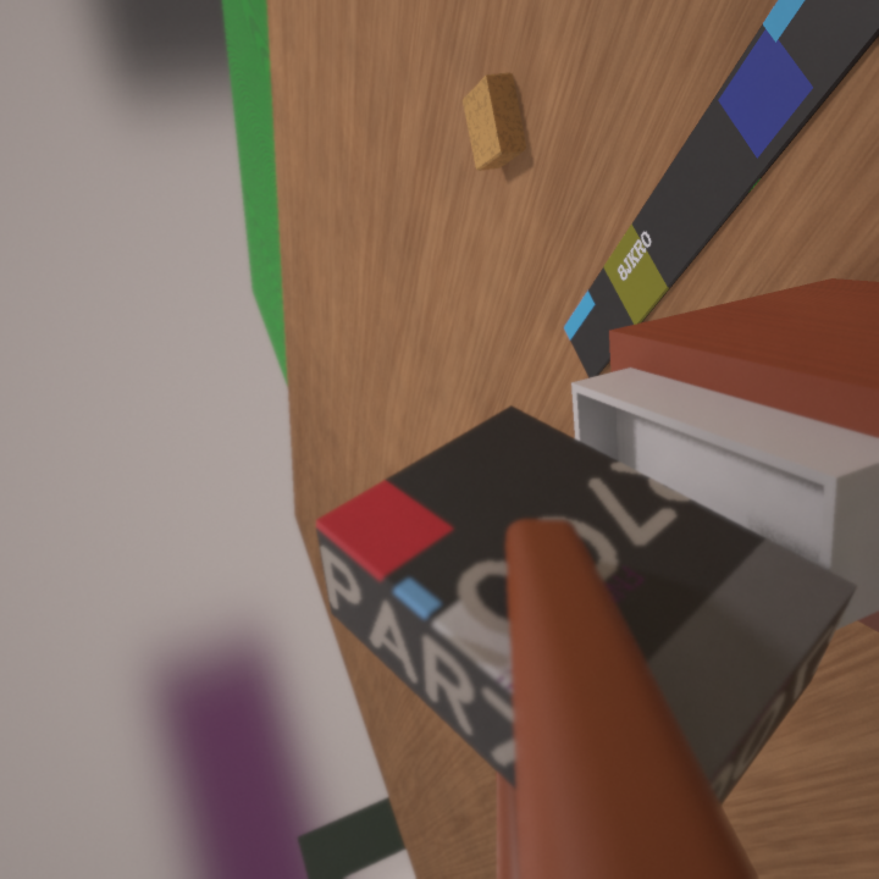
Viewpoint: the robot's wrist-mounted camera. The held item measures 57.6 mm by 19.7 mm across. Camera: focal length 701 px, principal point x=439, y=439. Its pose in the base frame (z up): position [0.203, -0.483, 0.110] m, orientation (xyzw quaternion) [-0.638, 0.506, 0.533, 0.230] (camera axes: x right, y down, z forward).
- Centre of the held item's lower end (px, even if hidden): x=647, y=527
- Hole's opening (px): x=674, y=484
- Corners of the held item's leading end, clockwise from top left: x=515, y=408, x=852, y=583, x=810, y=673, x=511, y=489
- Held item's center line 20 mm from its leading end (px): x=568, y=596
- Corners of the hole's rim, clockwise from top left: x=576, y=392, x=824, y=485, x=815, y=618, x=582, y=484
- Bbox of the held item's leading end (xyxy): [511, 408, 852, 673]
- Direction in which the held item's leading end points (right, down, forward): [0.73, -0.42, 0.54]
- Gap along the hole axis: 12.9 mm
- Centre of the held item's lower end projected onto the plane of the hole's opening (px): x=712, y=504
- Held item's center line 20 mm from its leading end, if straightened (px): x=537, y=566

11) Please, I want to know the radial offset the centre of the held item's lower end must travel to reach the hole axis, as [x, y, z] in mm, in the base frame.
[-0.9, 9.1, 0.0]

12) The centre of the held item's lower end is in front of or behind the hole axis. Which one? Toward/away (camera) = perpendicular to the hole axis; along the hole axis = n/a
In front

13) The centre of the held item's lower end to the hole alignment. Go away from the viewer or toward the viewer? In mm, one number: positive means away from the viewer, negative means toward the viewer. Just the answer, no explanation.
7.6

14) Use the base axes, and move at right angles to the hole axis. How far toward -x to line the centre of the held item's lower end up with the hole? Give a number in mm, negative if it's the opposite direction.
0.9

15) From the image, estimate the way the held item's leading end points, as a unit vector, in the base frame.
[0.07, 0.32, -0.94]

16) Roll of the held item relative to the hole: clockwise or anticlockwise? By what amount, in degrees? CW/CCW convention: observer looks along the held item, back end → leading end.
Clockwise, 17.0°

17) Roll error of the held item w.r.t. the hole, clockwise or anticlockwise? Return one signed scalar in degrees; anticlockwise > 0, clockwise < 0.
-17.0

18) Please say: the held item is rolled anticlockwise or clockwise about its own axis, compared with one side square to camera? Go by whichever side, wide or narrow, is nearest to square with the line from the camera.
Anticlockwise

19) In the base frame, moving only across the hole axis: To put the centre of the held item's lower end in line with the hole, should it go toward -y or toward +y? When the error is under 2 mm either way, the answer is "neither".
+y

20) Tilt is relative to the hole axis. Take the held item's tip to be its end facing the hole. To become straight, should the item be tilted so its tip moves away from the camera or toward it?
It should be tilted so its tip moves toward the camera.

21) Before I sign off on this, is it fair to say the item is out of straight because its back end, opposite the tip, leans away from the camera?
No
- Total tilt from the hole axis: 19.2°
